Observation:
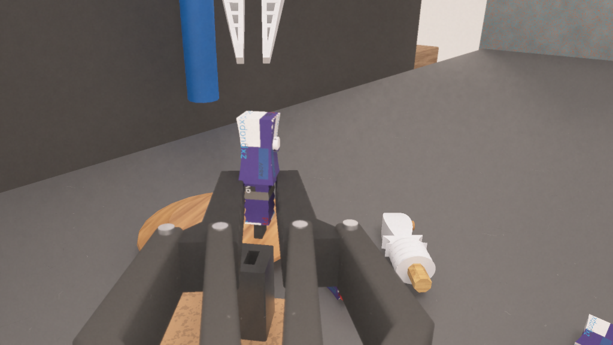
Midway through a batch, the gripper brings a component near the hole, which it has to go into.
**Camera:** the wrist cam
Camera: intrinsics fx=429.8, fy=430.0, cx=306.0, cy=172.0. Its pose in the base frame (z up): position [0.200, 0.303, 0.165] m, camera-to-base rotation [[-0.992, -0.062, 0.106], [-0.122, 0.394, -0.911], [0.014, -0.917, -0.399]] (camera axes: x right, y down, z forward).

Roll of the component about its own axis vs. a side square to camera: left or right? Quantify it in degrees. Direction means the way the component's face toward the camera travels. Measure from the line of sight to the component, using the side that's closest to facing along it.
Left, 13 degrees
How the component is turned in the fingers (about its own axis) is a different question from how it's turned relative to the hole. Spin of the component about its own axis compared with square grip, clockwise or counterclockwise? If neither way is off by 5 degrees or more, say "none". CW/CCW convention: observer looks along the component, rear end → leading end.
Clockwise
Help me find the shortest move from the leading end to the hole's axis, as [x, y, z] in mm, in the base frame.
[4.3, -0.1, 0.0]
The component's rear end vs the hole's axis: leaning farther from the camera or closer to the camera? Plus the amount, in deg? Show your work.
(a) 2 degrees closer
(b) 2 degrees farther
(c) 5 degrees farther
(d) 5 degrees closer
If it were straight, the component would be seen about 58° from end-on
It's seen about 63° from end-on
Its rear end leans 63 - 58 = 5° farther from the camera, so its leading end points closer to the camera
Final answer: c
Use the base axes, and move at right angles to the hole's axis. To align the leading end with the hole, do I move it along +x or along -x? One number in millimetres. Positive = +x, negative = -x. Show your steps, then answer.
Move right ≈ -4.2 mm, along [-0.97, -0.25, 0.00]
Move farther from the camera ≈ 1.1 mm, along [0.25, -0.97, 0.00]
x: -4.2 × -0.97 + 1.1 × 0.25 = 4.3 mm
Final answer: 4.3
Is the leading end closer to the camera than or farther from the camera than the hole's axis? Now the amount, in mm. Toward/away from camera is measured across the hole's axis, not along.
Closer, 1.1 mm
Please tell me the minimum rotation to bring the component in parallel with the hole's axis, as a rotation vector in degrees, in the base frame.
[-5, 0, 0]
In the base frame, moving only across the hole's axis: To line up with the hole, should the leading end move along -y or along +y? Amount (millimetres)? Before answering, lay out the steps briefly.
Move right ≈ -4.2 mm, along [-0.97, -0.25, 0.00]
Move farther from the camera ≈ 1.1 mm, along [0.25, -0.97, 0.00]
y: -4.2 × -0.25 + 1.1 × -0.97 = 0.0 mm
Final answer: 0.0 mm
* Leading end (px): (260, 234)
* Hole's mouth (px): (251, 257)
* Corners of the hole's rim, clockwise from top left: (249, 250), (259, 251), (254, 264), (243, 263)
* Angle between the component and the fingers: 90 degrees
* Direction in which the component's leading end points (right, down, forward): [-0.02, 0.95, 0.32]
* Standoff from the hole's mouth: 12.3 mm
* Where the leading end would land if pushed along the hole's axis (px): (261, 258)
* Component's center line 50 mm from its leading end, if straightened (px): (256, 121)
